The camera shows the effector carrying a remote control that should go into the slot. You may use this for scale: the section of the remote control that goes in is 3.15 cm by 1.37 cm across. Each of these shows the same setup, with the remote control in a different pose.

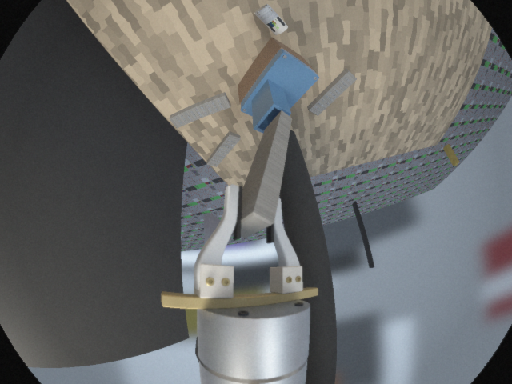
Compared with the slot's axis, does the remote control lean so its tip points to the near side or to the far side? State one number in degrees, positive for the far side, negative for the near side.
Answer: 13
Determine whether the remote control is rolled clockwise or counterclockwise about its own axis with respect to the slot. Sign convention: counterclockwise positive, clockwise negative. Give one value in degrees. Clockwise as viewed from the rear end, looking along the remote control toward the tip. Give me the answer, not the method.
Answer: 0
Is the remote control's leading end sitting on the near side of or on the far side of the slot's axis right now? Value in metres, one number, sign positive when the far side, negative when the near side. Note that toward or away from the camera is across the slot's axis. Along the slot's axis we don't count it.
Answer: -0.0065
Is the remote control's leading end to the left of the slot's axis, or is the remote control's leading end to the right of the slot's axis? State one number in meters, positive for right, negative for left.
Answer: 0.0065
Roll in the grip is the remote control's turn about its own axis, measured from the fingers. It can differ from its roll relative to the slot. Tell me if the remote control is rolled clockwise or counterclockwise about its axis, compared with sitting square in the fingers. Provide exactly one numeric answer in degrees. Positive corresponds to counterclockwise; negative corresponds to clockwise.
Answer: 0
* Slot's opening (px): (271, 121)
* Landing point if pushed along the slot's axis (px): (276, 116)

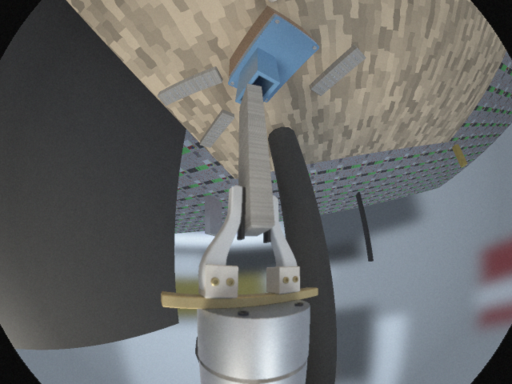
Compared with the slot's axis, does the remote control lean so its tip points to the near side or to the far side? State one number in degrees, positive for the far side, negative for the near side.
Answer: -2
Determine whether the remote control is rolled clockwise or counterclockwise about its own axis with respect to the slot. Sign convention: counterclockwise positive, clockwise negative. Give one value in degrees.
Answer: 15
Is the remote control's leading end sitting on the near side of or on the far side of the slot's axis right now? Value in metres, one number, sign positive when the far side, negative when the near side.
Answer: 0.0052
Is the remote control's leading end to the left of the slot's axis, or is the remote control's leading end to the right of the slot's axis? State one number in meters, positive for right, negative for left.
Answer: -0.0065
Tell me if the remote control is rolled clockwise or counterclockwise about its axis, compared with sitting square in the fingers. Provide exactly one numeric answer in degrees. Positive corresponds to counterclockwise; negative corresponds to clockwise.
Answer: 15
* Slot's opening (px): (256, 92)
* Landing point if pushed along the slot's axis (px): (249, 96)

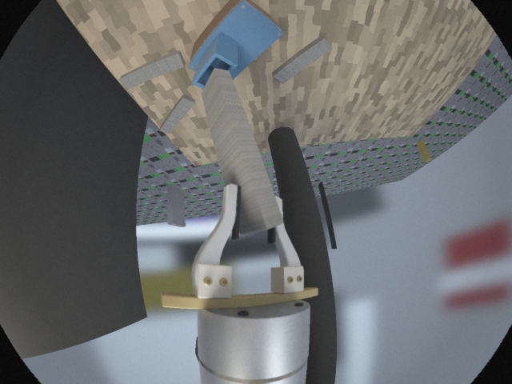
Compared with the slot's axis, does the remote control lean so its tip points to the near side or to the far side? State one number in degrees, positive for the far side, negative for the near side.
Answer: -7
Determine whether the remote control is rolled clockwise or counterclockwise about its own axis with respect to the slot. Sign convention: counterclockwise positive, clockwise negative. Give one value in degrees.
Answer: 11
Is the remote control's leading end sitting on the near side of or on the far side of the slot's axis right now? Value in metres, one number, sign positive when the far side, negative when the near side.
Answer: -0.0036
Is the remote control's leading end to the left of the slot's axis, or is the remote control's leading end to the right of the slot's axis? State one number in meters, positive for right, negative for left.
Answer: 0.0020
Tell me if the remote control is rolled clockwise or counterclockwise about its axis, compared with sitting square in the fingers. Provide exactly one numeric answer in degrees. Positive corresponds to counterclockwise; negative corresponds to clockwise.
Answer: -1
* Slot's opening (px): (213, 74)
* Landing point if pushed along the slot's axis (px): (215, 71)

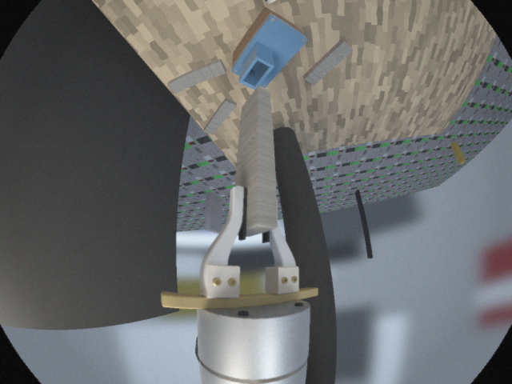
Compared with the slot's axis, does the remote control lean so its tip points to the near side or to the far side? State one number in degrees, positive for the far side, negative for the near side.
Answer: 0
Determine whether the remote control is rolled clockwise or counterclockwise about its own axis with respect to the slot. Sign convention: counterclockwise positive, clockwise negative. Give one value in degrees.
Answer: 0
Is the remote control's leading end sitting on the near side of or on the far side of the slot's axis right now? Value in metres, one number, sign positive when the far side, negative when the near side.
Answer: 0.0000
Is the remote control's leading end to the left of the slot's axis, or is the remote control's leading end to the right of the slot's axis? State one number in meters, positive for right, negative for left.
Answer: 0.0000
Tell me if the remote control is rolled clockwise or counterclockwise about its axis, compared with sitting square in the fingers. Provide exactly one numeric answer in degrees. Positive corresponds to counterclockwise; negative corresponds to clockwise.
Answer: 0
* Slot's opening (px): (255, 74)
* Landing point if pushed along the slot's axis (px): (255, 74)

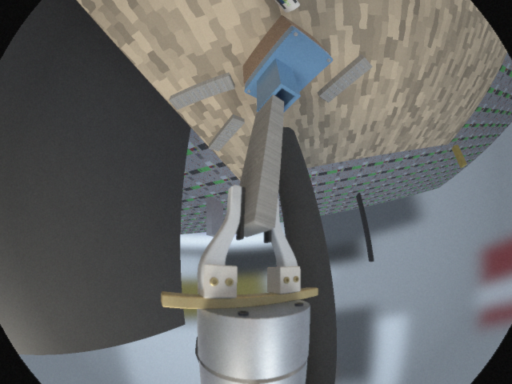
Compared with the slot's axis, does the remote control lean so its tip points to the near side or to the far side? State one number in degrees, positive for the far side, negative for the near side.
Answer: 6
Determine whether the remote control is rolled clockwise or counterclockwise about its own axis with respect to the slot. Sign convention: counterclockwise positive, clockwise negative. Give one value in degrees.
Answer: 0
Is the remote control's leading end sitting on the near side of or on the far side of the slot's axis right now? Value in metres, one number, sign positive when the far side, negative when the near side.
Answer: 0.0024
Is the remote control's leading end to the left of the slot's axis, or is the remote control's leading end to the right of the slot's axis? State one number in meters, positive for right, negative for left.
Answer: -0.0091
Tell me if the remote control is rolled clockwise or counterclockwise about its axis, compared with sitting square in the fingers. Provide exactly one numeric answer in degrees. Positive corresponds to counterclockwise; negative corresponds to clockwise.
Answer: 0
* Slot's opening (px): (278, 103)
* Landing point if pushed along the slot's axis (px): (269, 106)

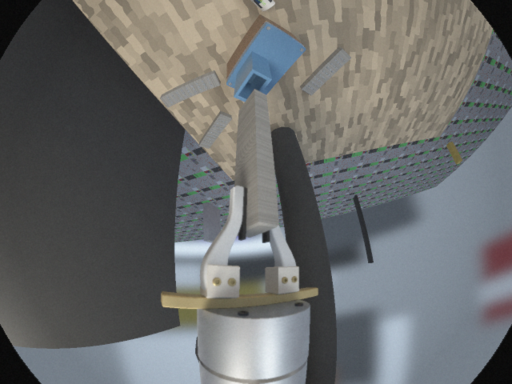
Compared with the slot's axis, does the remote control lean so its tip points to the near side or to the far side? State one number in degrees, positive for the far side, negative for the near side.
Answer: 0
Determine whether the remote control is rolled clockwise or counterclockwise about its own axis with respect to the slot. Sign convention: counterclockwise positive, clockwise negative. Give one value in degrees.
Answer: 0
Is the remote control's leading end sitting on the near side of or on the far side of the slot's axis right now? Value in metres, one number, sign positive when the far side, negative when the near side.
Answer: 0.0002
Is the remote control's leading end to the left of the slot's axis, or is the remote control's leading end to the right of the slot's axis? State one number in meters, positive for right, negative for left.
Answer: -0.0001
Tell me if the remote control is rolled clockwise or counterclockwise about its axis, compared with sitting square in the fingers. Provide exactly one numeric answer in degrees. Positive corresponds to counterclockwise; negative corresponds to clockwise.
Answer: 0
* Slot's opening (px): (252, 88)
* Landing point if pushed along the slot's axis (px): (251, 88)

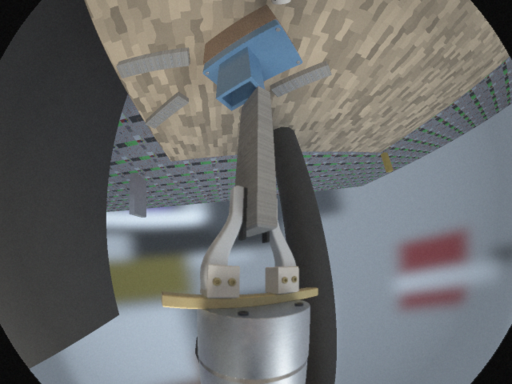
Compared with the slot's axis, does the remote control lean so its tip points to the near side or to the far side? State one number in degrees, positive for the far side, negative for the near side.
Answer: 7
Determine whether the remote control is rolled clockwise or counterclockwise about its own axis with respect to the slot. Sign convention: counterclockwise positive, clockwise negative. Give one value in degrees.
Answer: 25
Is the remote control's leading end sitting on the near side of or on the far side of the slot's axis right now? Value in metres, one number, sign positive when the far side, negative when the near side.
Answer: 0.0052
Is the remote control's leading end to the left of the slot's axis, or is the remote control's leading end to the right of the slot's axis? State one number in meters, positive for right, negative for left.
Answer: 0.0144
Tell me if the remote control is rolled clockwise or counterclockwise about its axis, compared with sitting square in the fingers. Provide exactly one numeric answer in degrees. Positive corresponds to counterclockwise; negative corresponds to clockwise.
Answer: 0
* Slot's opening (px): (240, 95)
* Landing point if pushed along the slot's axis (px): (255, 97)
